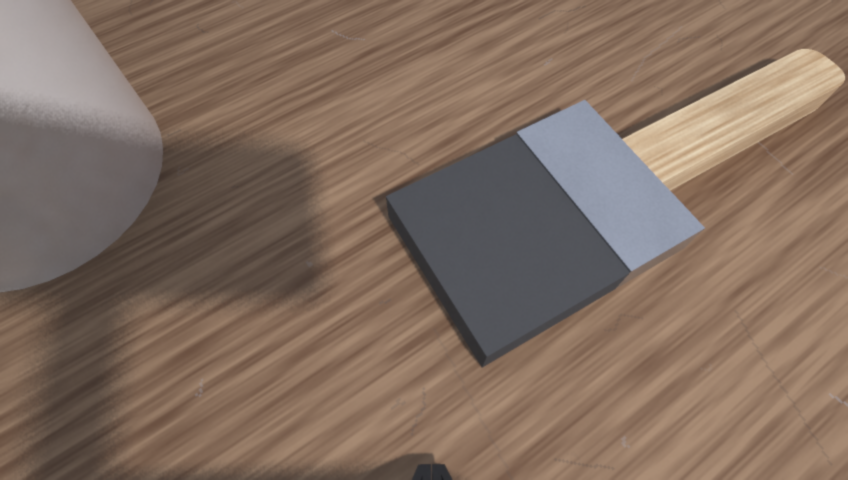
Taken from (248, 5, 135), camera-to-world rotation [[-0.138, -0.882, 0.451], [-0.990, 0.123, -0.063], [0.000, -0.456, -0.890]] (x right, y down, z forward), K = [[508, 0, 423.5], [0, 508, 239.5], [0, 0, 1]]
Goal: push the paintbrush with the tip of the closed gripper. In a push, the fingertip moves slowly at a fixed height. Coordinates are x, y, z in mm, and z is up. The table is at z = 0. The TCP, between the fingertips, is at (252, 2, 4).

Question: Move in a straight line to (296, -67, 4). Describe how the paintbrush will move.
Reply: It slides along with almost no turn.

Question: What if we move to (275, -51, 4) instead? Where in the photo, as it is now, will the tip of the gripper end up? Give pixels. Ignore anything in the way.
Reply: (619, 350)

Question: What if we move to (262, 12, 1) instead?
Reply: (386, 438)

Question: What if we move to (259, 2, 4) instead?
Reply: (428, 445)
